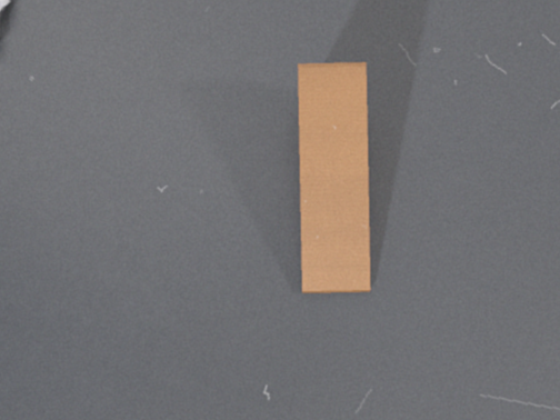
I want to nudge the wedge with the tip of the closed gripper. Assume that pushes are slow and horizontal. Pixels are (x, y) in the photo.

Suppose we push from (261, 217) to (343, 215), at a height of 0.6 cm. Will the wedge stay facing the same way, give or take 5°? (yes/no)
no
